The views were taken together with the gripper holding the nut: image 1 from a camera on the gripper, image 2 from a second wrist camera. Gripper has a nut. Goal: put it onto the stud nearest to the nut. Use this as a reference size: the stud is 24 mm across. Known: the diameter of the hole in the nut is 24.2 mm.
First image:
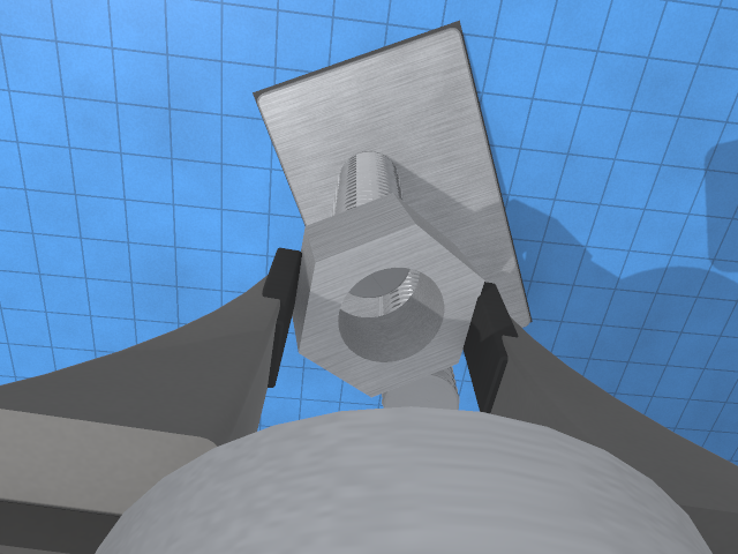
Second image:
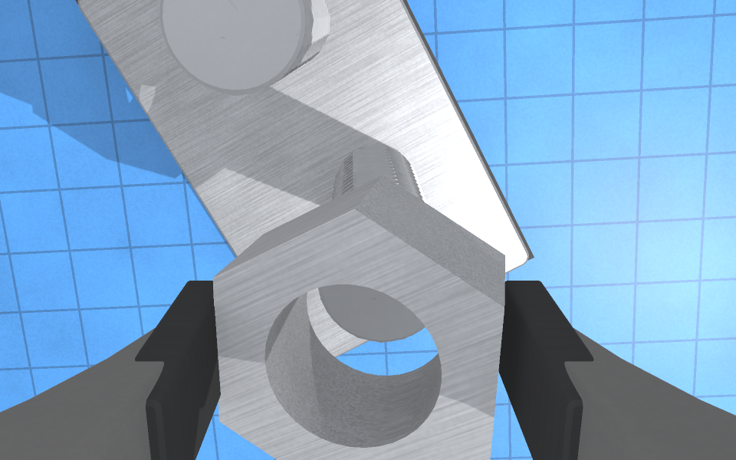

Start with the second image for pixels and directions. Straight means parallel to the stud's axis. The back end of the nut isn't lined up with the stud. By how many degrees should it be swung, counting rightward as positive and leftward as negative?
+11.6°
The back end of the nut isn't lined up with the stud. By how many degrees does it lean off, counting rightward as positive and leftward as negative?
-11.6°
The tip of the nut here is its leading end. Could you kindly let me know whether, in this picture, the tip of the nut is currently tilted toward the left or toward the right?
The tip is tilted toward the right.
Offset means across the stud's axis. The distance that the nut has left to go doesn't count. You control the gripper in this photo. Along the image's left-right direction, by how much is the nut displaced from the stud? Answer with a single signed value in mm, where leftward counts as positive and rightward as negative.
+1.1 mm
